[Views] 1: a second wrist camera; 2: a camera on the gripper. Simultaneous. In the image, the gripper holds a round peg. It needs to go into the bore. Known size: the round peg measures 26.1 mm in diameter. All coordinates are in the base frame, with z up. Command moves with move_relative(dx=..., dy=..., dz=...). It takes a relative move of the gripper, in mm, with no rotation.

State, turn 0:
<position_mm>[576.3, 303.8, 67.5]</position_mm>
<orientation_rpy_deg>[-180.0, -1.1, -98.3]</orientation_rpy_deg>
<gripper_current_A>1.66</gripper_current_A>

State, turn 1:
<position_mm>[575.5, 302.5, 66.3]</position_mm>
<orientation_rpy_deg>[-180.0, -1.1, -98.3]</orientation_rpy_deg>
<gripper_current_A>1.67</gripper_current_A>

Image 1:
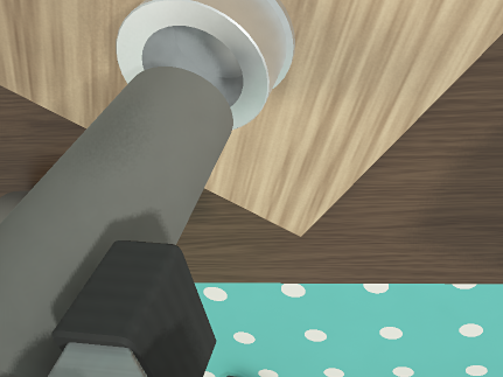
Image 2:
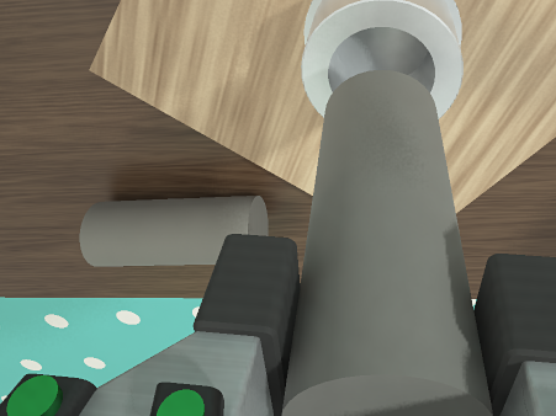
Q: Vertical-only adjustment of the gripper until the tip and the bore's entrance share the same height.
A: move_relative(dx=0.0, dy=0.0, dz=-11.5)
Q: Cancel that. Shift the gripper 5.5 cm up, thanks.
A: move_relative(dx=0.0, dy=0.0, dz=55.0)
